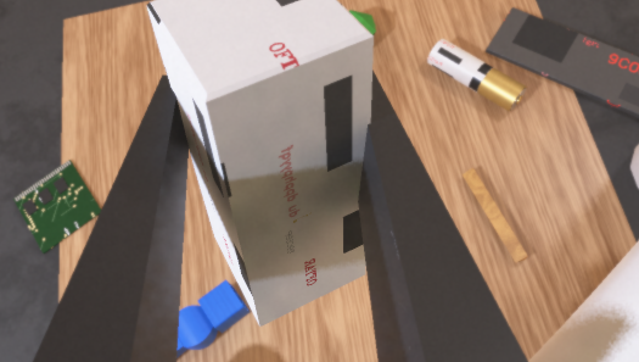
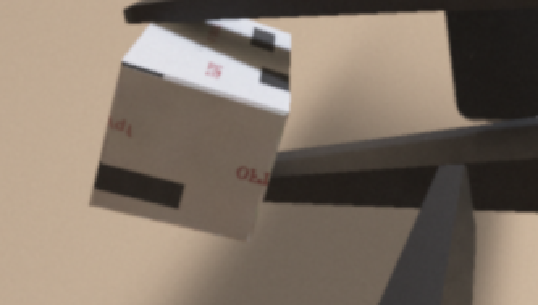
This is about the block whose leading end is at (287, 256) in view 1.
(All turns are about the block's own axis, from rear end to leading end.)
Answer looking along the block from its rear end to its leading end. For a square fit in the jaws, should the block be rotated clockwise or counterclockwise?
Clockwise
